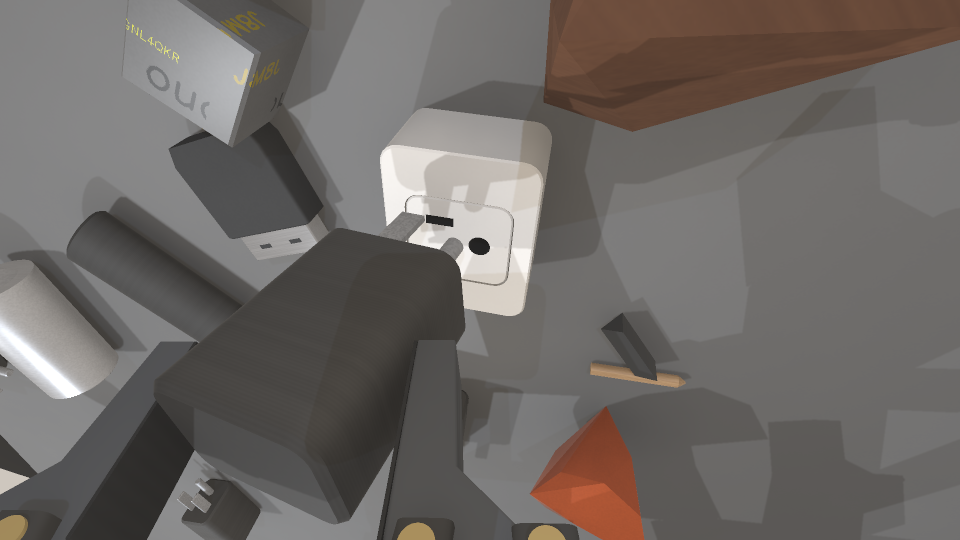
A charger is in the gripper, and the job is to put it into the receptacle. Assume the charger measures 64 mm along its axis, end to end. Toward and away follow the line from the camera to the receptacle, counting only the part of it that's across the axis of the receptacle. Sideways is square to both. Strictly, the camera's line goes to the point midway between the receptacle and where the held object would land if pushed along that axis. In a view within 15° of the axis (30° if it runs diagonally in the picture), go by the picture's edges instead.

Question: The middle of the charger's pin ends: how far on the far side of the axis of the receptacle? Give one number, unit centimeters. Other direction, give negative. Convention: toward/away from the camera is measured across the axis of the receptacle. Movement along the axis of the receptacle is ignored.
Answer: -0.3

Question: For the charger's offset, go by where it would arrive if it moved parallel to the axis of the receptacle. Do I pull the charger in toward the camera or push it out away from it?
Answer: Push it out away from the camera, 3 mm.

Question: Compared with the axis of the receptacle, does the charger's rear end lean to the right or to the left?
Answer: Left

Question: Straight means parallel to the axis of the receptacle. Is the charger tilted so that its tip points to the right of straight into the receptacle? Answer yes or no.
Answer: yes

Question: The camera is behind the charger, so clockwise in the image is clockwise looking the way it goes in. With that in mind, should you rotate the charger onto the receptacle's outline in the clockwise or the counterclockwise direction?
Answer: Rotate it in the clockwise direction.

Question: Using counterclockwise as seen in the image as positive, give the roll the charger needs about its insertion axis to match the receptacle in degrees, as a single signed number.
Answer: -6
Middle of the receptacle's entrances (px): [458, 243]
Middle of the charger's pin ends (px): [435, 240]
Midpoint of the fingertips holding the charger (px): [315, 364]
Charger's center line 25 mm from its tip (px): [382, 301]
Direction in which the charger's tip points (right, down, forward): [0.39, -0.58, 0.71]
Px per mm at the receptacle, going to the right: 3.7
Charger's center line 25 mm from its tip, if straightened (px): [403, 307]
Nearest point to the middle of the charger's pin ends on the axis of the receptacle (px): [452, 256]
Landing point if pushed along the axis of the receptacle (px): [441, 226]
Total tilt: 11°
